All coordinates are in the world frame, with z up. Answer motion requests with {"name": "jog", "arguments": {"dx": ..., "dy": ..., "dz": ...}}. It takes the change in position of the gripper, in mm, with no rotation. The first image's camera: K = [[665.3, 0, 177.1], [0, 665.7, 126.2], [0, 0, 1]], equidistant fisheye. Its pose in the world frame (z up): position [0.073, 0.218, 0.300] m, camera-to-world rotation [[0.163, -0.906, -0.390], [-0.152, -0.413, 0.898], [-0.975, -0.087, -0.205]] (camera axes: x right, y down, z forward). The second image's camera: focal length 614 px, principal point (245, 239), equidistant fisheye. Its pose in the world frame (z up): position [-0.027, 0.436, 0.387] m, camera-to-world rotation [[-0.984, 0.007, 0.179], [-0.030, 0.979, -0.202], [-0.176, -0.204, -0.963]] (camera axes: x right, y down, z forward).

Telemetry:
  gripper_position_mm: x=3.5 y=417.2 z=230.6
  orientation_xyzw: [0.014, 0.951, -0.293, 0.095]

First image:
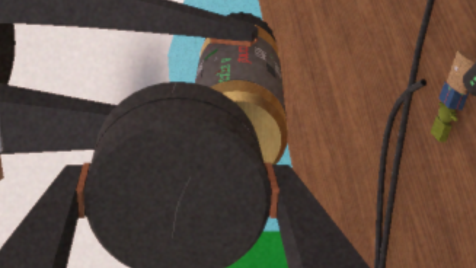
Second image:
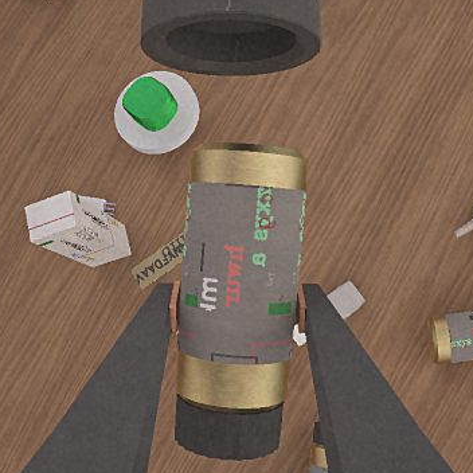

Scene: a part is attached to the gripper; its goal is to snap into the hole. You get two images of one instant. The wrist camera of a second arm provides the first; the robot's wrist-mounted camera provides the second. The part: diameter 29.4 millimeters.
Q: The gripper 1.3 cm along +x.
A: {"name": "jog", "arguments": {"dx": 13.0, "dy": 0.0, "dz": 0.0}}
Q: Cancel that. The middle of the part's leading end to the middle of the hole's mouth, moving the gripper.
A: {"name": "jog", "arguments": {"dx": 1.6, "dy": -17.7, "dz": 20.2}}
